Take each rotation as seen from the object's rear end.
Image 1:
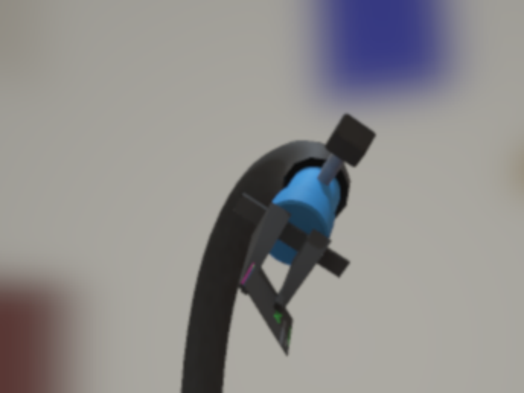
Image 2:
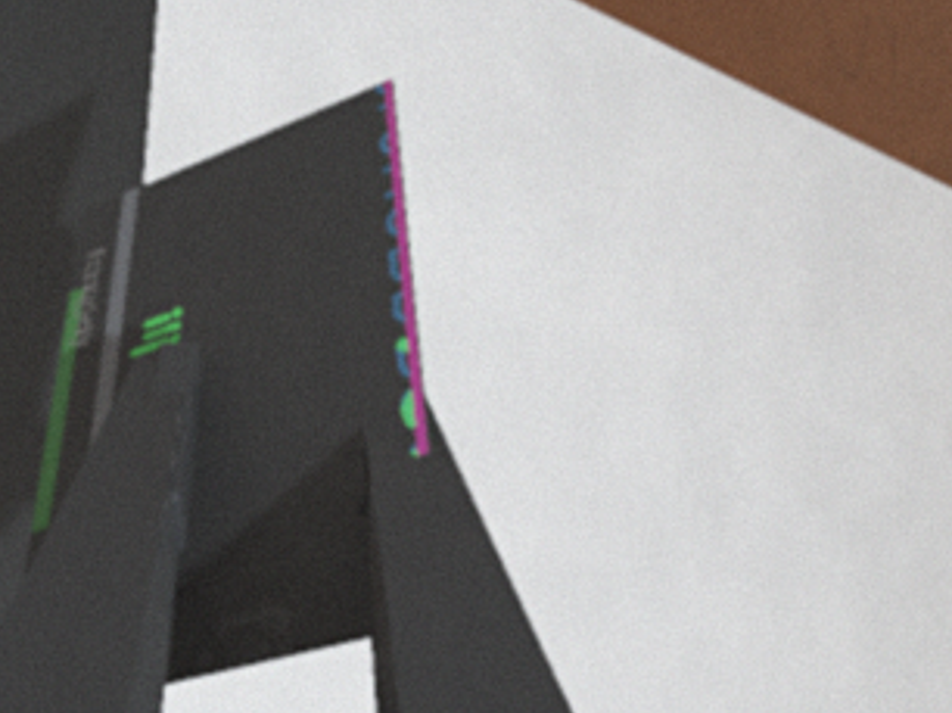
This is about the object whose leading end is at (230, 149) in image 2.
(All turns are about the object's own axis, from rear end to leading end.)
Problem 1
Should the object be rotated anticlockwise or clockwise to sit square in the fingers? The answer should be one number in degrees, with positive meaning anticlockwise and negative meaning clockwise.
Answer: -28
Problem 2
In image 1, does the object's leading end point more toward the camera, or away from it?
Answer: toward
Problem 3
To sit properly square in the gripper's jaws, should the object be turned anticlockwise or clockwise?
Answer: clockwise
